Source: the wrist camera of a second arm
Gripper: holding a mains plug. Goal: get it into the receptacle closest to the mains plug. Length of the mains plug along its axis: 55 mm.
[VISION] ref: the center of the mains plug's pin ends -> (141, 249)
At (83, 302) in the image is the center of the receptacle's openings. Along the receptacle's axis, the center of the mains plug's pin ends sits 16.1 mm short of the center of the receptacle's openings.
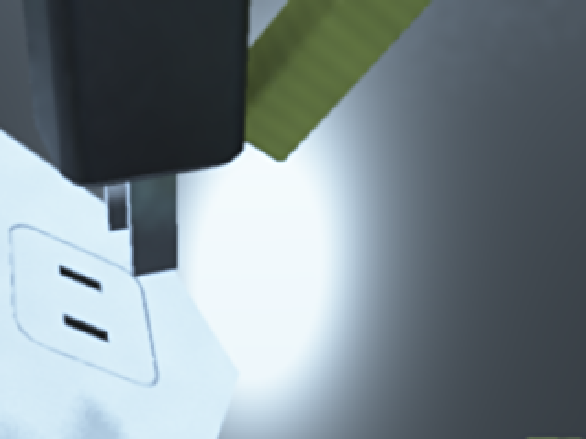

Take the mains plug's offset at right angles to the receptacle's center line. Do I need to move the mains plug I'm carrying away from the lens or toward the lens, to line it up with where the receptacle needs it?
I need to move it away from the lens.
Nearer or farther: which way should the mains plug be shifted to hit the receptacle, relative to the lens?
Farther
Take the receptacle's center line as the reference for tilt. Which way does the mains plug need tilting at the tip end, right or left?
Left
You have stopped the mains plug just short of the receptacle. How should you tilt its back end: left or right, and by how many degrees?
Right, 31.2°
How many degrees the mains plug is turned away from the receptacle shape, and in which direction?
8.9° counterclockwise
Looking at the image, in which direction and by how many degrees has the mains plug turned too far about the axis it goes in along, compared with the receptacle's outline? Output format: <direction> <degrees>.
counterclockwise 8.9
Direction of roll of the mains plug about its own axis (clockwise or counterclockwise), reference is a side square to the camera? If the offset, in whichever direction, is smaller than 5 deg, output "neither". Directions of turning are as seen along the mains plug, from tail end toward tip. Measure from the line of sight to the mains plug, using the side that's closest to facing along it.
counterclockwise
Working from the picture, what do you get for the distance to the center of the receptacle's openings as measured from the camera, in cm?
17.5 cm
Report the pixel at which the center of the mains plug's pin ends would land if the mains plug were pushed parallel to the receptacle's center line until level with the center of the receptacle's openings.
(85, 334)
